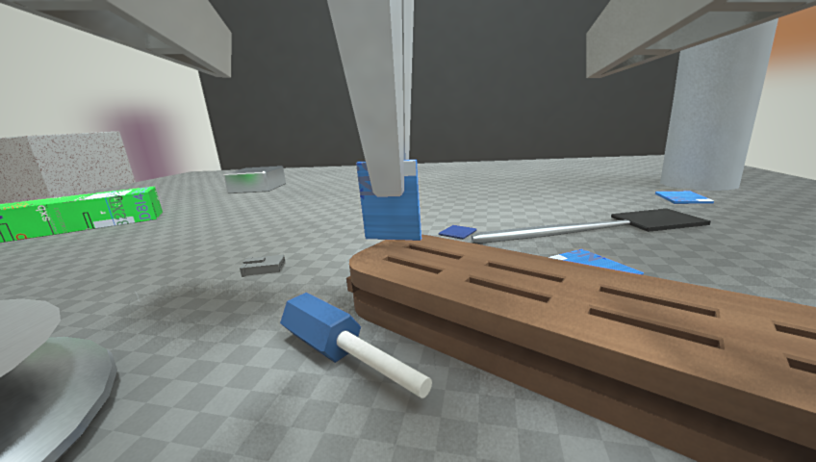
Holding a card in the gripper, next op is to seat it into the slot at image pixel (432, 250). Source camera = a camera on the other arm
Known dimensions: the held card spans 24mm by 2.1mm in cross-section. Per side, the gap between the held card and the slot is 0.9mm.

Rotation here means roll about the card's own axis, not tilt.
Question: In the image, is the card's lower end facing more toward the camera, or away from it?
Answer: Away
